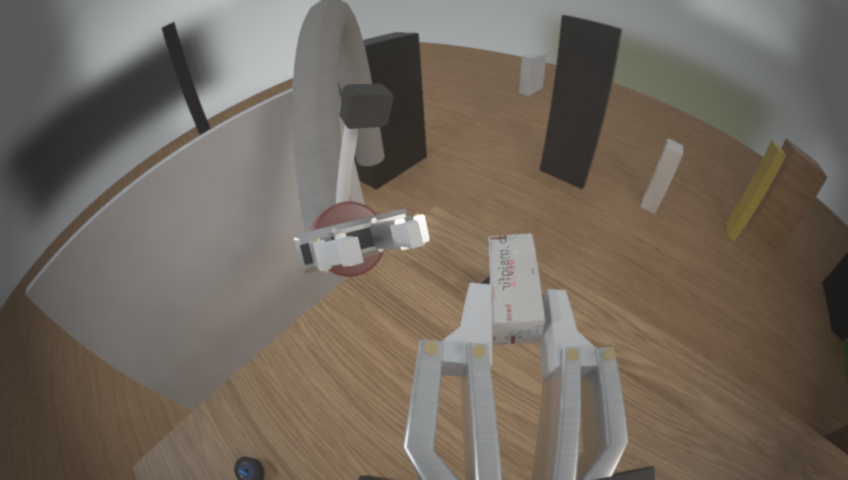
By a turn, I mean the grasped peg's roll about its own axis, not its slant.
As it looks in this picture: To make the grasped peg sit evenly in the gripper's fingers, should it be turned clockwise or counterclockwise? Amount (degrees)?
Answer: clockwise, 14°

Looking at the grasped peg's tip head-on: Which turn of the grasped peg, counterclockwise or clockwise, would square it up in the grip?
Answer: counterclockwise

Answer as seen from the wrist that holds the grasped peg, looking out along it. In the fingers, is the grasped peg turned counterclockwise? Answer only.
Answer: yes

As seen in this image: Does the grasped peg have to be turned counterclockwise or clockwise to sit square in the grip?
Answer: clockwise
